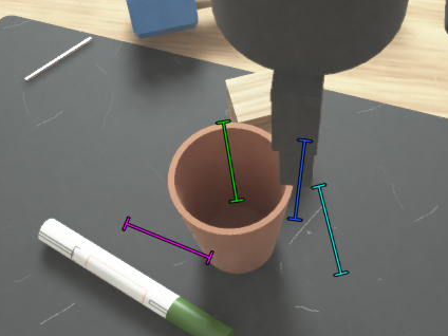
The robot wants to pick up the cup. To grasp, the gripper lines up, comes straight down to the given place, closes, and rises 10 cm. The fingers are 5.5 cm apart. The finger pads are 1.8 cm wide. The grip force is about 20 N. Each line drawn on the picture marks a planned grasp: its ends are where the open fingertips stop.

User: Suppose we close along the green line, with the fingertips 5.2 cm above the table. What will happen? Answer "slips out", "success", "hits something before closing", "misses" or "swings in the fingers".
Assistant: success
